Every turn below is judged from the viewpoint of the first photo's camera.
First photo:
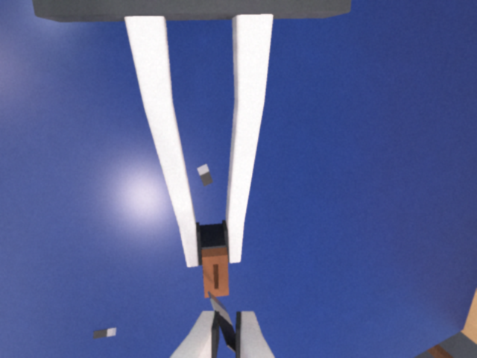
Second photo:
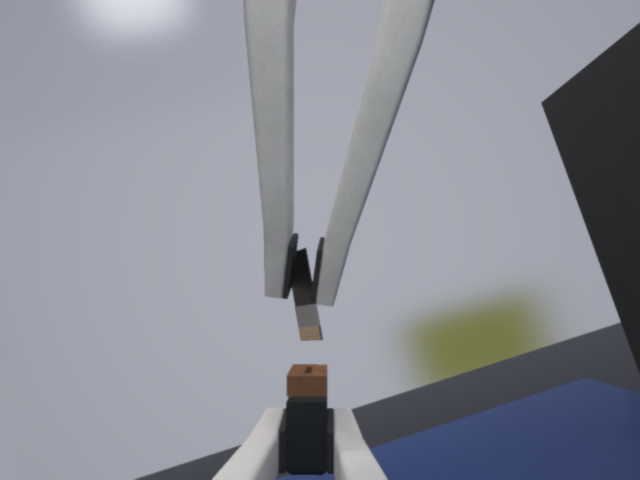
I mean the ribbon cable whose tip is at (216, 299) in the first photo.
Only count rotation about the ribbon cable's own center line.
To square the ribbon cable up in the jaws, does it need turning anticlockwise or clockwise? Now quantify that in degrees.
clockwise, 32 degrees
